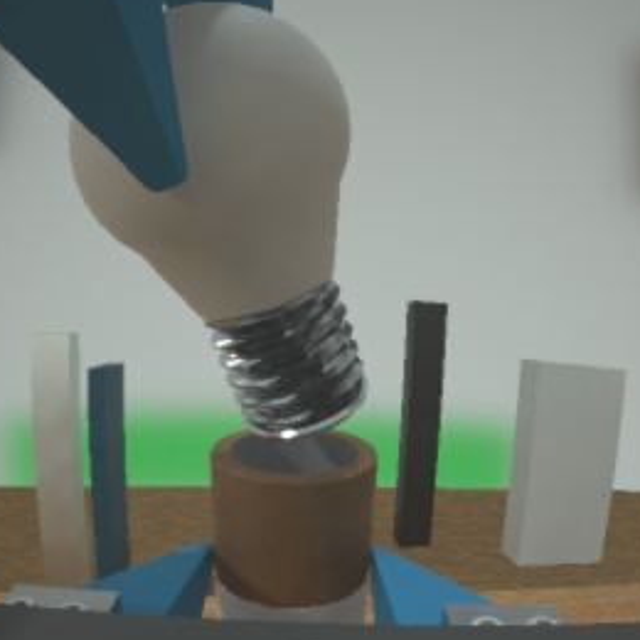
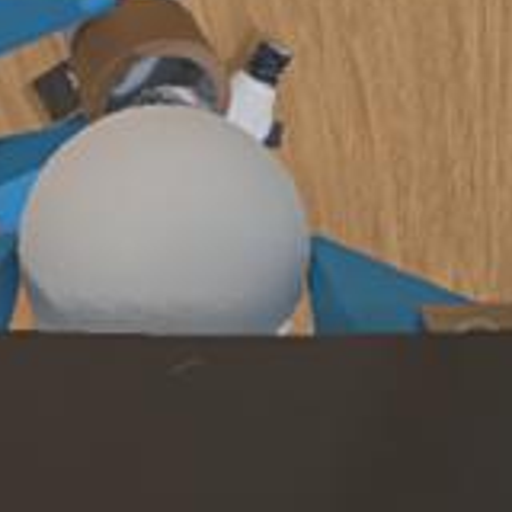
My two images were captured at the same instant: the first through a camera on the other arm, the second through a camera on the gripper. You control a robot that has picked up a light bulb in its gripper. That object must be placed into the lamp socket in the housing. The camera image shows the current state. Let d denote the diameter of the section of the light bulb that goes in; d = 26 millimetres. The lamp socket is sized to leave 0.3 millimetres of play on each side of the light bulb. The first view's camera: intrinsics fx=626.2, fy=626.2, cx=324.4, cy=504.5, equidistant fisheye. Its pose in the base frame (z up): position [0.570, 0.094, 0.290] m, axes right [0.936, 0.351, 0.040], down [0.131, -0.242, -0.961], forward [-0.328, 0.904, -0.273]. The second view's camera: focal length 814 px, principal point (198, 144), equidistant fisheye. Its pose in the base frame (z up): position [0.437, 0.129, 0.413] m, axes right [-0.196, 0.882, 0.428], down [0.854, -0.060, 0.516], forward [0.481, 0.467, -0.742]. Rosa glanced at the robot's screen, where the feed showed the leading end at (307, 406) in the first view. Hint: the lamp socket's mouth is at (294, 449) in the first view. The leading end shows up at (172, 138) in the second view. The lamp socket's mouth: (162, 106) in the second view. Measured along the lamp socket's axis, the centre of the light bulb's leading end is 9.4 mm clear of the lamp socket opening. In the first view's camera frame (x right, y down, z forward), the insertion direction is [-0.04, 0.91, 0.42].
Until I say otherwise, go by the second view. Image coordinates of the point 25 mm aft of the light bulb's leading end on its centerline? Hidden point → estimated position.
(169, 180)
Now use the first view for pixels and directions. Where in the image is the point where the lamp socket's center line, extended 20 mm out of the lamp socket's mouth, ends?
(296, 352)
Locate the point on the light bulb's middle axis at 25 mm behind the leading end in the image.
(266, 291)
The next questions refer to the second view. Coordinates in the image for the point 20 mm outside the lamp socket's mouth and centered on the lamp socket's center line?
(185, 156)
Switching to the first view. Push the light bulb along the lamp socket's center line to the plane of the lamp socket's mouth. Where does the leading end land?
(306, 450)
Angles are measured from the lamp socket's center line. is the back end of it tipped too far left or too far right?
left
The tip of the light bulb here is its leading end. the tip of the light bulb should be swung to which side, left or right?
left
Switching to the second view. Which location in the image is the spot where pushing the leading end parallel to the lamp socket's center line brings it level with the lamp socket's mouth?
(162, 115)
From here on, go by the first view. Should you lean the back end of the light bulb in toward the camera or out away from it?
away
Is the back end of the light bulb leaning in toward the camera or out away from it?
toward
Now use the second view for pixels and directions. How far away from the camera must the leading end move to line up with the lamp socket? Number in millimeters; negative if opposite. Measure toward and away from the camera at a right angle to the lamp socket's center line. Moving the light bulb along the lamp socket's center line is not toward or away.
-2.4
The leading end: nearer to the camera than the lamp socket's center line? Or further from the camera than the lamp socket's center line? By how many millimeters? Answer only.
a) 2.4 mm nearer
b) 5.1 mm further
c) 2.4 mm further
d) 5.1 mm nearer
c
